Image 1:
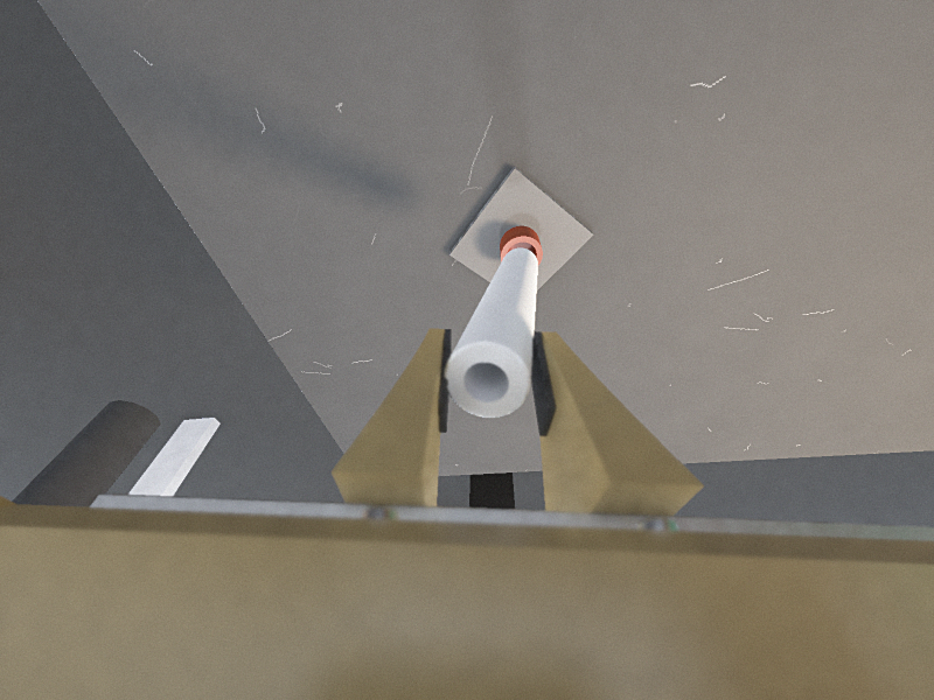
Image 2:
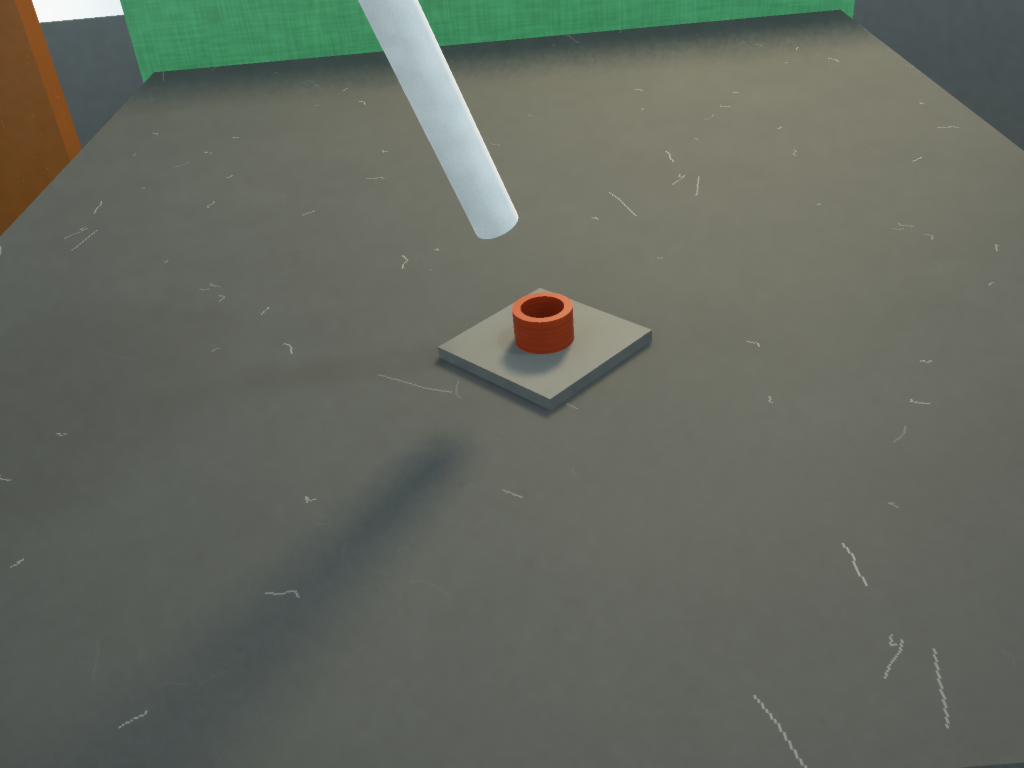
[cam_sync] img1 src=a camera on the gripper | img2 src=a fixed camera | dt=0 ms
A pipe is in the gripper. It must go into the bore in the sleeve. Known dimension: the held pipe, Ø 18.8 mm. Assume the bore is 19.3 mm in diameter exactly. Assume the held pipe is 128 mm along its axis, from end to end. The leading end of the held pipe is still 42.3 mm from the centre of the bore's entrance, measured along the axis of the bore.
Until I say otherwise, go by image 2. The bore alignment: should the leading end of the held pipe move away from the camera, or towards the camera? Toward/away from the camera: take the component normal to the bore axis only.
Away
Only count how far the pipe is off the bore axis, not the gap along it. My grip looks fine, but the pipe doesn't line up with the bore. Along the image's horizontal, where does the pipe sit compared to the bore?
To the left of it.
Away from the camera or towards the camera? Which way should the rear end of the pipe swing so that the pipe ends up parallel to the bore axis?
Away
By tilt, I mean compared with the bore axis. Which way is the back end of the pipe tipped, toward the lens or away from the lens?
Toward the lens
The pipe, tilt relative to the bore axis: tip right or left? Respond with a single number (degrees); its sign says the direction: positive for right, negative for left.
18
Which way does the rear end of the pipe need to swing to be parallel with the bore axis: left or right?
Right
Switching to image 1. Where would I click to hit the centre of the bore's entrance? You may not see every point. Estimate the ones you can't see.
(521, 256)
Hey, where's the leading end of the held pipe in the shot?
(519, 266)
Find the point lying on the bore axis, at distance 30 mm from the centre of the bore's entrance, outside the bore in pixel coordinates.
(525, 280)
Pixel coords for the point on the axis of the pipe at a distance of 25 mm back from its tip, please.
(516, 276)
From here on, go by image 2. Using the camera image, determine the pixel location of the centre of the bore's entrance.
(542, 306)
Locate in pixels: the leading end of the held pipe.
(497, 224)
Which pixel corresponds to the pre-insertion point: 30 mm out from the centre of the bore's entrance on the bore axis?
(537, 244)
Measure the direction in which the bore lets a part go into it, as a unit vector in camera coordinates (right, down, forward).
[0.08, 0.83, 0.55]
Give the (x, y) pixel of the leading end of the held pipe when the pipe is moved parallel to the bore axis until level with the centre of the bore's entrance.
(505, 314)
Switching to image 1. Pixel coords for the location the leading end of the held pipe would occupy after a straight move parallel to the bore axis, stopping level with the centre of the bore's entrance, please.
(513, 233)
